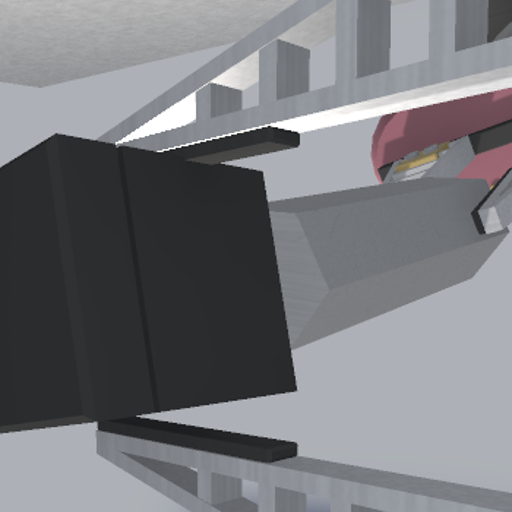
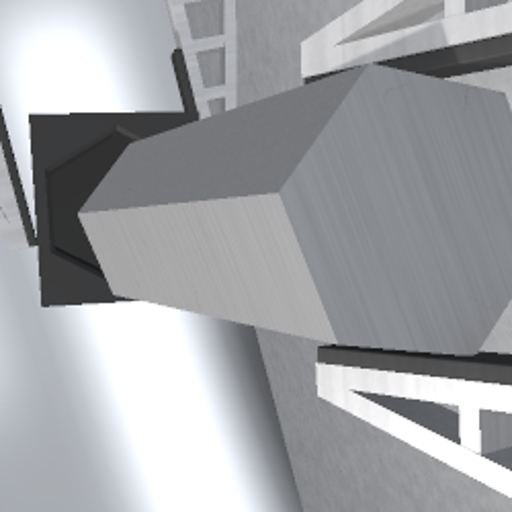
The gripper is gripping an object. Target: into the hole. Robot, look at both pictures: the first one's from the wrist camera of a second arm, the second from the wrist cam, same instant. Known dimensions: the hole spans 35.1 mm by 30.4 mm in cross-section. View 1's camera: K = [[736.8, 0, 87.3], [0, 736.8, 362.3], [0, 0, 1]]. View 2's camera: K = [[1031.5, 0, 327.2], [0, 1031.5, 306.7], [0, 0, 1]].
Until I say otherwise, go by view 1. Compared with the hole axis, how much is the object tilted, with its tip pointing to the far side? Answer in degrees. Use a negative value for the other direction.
-1

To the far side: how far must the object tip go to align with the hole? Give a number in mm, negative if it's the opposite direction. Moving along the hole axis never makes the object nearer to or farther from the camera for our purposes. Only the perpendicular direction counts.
-5.1

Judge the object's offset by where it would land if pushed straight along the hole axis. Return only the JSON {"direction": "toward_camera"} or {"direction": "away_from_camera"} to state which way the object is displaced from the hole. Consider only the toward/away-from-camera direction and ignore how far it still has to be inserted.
{"direction": "away_from_camera"}

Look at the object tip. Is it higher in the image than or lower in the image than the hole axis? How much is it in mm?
higher, 5.3 mm

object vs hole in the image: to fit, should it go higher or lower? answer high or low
low

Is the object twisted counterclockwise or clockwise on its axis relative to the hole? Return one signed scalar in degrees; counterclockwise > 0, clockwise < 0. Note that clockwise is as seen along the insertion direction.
20

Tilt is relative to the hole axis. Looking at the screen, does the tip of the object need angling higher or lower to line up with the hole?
Higher

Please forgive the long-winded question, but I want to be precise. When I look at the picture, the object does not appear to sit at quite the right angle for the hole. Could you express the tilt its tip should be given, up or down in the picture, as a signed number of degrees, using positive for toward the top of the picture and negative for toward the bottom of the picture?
+10°
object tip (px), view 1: (257, 279)
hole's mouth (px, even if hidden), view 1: (185, 305)
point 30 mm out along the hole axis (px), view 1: (277, 303)
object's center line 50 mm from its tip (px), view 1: (365, 250)
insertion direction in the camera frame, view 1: [-0.75, 0.06, -0.66]
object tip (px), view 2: (163, 224)
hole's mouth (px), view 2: (121, 208)
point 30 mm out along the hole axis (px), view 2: (131, 207)
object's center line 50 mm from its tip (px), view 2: (250, 221)
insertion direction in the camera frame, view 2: [-0.26, -0.09, 0.96]
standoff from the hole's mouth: 29.6 mm
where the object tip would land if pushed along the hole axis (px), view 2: (150, 223)
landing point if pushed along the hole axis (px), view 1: (166, 277)
